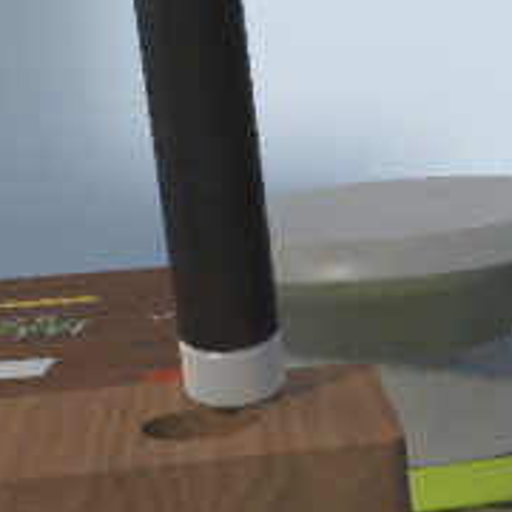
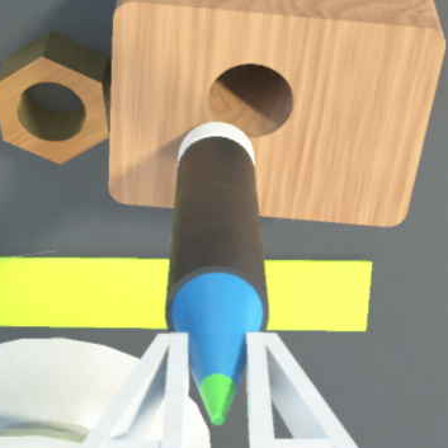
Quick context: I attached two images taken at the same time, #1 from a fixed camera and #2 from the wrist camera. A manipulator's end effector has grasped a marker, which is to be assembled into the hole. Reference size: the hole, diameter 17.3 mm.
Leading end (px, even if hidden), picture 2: (216, 156)
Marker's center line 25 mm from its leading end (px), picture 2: (216, 200)
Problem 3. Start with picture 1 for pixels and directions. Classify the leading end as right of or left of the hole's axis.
Right
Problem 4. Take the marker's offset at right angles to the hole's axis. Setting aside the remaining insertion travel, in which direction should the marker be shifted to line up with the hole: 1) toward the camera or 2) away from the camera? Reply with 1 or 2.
1
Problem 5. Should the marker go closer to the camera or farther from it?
Closer
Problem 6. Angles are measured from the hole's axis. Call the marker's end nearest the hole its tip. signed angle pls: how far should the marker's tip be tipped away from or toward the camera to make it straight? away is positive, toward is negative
-15°
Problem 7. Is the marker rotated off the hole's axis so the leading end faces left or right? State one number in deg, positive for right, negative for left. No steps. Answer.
1
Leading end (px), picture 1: (236, 386)
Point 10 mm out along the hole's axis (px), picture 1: (192, 355)
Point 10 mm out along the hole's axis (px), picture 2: (250, 128)
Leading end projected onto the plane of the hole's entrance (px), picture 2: (216, 151)
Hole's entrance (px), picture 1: (199, 423)
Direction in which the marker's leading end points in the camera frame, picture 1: [0.12, 0.93, 0.35]
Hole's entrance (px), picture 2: (250, 101)
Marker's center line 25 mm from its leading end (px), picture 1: (217, 236)
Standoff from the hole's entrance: 0.19 cm
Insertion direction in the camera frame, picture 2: [0.04, -0.59, 0.80]
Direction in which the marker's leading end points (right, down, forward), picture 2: [0.00, -0.37, 0.93]
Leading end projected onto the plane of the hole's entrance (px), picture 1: (237, 398)
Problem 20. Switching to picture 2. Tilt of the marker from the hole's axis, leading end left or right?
Left
